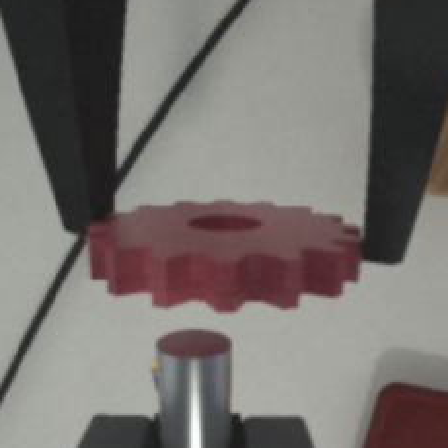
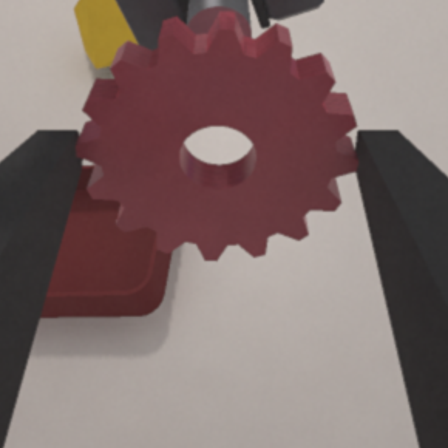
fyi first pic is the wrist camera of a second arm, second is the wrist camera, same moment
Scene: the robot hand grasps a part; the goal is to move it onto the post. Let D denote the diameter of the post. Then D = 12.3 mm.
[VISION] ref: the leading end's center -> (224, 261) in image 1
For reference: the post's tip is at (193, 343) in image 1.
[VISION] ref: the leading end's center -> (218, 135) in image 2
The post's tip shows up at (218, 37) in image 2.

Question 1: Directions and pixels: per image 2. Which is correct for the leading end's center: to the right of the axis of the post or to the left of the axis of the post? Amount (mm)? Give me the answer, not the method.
right, 0.1 mm
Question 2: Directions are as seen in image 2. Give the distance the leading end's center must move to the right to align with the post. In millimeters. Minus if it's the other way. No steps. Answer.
-0.1
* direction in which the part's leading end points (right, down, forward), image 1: [0.00, 0.90, 0.44]
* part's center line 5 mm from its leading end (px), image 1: (224, 234)
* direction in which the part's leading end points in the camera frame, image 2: [0.00, -0.47, 0.88]
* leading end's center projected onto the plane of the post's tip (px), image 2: (218, 105)
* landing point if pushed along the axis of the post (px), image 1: (224, 313)
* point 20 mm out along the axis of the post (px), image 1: (192, 218)
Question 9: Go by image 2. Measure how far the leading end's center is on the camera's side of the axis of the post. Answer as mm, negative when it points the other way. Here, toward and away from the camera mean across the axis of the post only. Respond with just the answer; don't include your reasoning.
-15.0
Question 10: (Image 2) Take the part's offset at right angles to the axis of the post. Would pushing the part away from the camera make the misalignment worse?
Yes
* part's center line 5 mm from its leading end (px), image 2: (218, 151)
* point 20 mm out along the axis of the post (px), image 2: (218, 95)
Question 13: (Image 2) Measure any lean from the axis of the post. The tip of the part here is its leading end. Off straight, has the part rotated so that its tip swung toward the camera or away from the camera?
Away from the camera
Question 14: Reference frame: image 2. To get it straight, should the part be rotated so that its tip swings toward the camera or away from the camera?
Toward the camera
